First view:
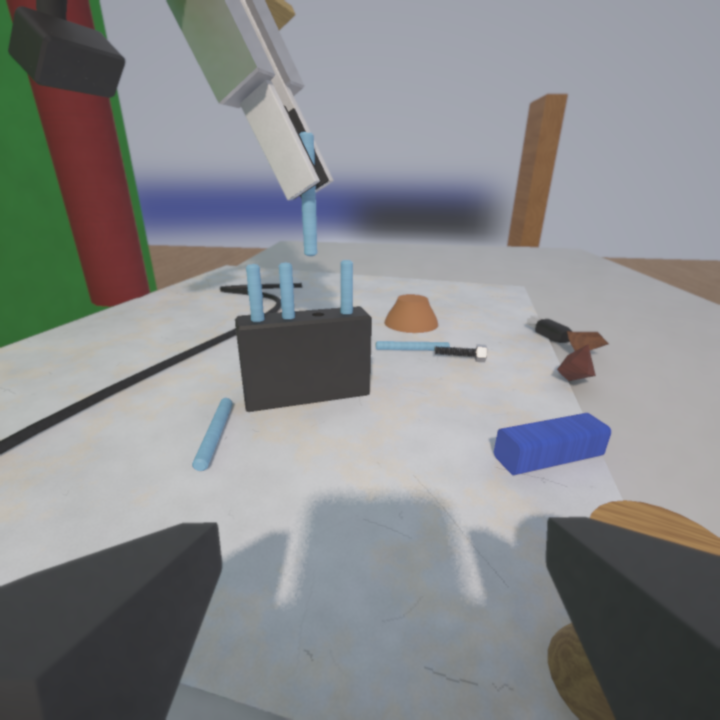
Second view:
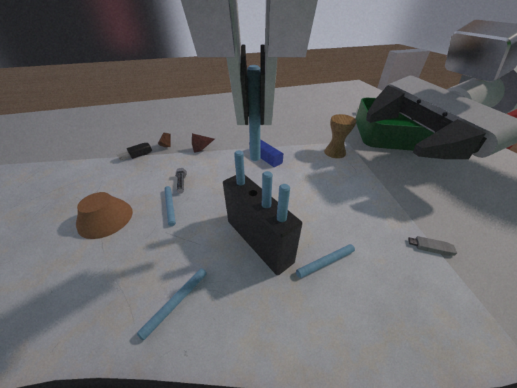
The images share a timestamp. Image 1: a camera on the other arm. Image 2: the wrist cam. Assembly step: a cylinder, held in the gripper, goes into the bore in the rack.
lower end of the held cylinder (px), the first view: x=310, y=255
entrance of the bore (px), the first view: x=318, y=314
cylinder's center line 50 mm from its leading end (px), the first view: x=307, y=157
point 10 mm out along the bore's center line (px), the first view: x=317, y=298
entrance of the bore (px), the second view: x=253, y=193
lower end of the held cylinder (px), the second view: x=255, y=159
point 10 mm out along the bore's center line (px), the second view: x=252, y=184
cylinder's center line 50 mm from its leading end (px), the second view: x=254, y=87
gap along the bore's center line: 35.8 mm
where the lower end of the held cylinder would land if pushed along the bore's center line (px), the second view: x=255, y=194
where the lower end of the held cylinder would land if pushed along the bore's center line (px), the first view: x=313, y=315

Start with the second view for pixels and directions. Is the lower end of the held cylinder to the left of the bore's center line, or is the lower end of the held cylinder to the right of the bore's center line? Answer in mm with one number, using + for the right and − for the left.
+2.4

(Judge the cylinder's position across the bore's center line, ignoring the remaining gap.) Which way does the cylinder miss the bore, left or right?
right

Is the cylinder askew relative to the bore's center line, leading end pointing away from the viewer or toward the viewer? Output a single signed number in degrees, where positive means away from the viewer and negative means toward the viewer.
0
